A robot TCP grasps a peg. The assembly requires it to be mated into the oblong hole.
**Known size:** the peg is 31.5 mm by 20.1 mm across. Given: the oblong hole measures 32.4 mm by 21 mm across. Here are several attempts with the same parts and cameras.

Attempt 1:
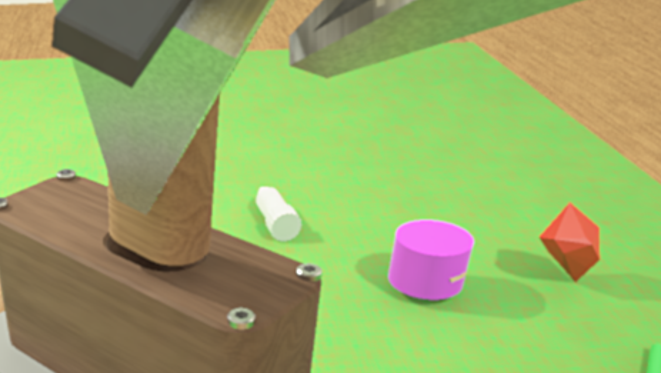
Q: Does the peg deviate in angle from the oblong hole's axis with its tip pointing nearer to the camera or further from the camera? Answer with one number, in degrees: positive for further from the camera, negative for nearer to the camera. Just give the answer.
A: +5

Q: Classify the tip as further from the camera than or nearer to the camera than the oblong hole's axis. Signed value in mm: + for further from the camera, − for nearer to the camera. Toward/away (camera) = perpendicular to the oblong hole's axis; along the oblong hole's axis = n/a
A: -7

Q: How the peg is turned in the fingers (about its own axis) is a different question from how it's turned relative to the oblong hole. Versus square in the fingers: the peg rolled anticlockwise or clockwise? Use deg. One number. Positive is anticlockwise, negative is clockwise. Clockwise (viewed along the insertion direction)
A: -15

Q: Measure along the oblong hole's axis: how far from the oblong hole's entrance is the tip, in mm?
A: 7 mm

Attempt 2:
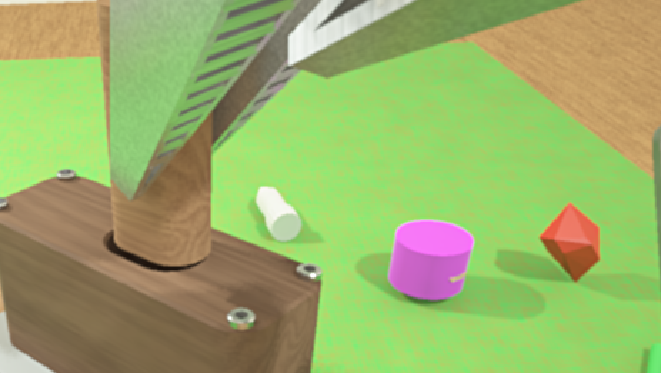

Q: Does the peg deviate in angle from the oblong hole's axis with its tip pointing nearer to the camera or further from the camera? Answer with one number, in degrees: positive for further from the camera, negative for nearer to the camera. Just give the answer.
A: 0

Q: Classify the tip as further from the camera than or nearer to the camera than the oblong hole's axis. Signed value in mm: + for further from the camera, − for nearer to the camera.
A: 0

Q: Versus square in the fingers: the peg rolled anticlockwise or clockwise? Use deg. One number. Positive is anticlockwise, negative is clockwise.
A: 0

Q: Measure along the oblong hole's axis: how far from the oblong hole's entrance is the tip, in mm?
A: 1 mm

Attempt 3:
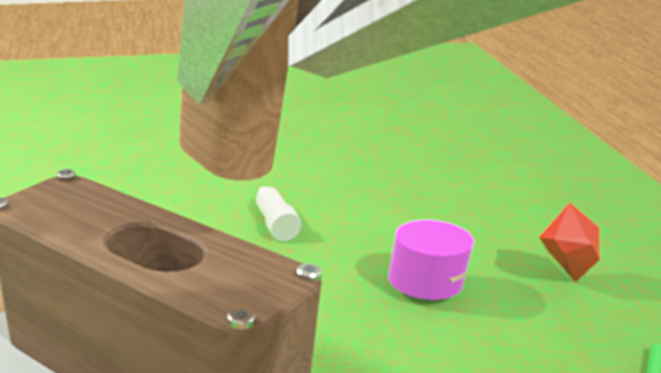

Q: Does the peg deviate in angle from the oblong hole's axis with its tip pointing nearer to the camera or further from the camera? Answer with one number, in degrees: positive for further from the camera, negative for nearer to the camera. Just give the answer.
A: +7

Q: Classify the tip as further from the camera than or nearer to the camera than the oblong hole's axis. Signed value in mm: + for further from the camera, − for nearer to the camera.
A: +7

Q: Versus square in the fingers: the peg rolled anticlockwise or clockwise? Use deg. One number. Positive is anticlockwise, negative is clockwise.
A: -15

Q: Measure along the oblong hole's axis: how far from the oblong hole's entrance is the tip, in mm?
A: 26 mm

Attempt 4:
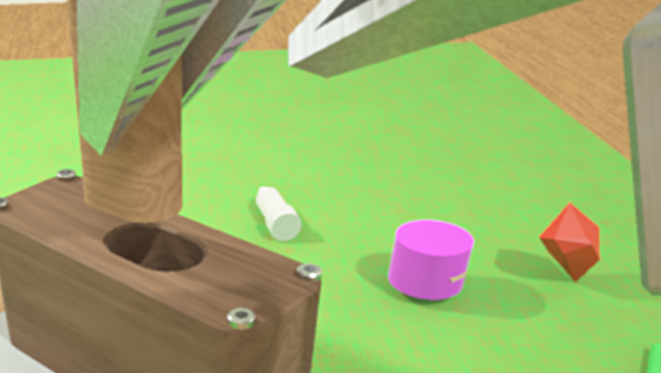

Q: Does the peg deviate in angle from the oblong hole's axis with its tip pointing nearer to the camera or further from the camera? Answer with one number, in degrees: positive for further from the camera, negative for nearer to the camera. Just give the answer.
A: 0

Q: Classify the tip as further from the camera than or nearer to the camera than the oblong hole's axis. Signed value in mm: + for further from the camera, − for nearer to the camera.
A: +6

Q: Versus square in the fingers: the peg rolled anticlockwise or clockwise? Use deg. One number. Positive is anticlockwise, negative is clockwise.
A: 0

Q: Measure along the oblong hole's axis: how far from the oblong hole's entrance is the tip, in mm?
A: 12 mm

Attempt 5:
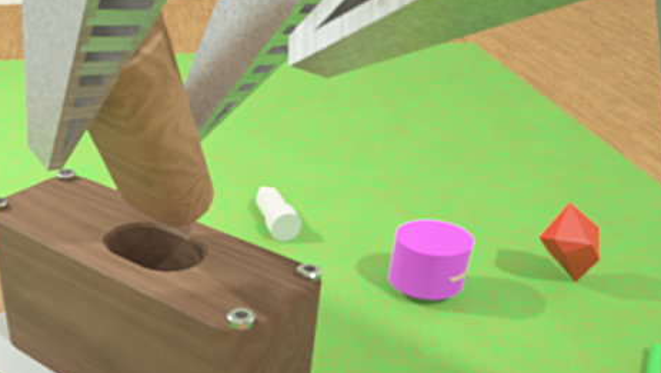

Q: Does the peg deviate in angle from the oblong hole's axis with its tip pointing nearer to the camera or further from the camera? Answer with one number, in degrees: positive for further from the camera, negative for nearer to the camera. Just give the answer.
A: +32

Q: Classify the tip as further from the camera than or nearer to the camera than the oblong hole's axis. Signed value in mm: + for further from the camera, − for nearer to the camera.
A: +10

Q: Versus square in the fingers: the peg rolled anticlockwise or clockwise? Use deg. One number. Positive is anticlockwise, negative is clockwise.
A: +11

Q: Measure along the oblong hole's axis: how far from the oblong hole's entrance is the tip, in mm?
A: 14 mm

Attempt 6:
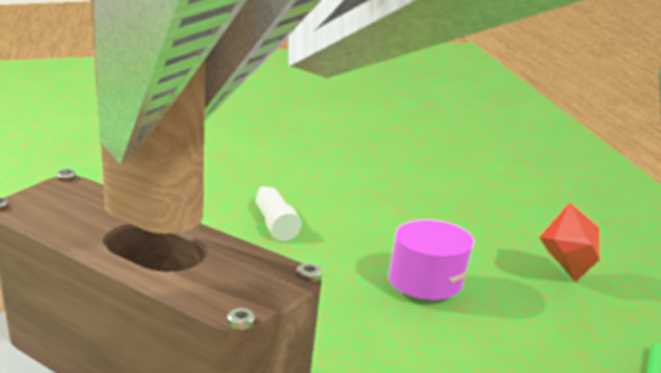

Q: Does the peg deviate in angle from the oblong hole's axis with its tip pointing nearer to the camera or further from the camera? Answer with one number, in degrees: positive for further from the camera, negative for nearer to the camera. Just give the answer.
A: 0

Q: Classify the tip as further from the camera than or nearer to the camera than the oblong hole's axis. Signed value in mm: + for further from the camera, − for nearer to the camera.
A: 0

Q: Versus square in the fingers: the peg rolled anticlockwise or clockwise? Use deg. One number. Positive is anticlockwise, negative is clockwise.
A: 0

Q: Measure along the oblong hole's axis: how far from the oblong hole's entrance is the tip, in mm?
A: 11 mm
